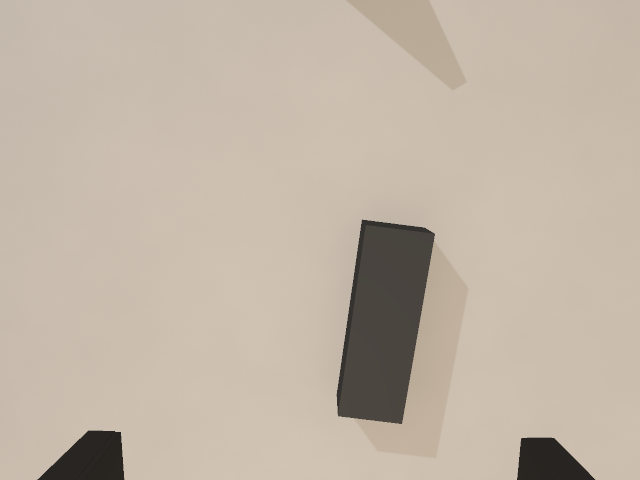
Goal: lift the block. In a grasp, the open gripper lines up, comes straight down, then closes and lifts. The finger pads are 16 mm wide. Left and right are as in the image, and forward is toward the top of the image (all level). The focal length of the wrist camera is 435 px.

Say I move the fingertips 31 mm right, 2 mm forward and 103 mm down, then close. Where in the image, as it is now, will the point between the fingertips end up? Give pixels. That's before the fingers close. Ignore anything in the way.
(385, 320)

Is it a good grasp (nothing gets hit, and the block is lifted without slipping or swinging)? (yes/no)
yes

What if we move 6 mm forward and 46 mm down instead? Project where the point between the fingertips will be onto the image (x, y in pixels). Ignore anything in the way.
(321, 362)

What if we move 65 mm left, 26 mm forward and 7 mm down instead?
(82, 355)
